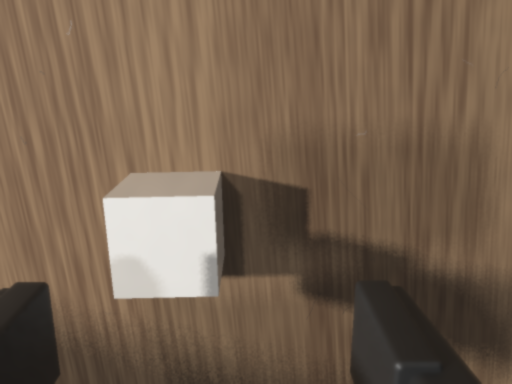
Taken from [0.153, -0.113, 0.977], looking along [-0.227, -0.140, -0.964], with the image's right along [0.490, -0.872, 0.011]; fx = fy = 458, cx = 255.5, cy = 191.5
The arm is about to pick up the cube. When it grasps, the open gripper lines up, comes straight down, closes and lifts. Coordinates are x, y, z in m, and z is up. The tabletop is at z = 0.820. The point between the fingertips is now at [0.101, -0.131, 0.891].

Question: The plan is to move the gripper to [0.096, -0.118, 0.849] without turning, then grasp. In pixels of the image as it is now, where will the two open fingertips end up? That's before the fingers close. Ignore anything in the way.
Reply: [65, 248] and [276, 247]

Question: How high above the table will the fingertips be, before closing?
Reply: 0.029 m

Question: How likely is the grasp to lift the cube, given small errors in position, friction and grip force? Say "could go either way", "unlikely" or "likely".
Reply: could go either way
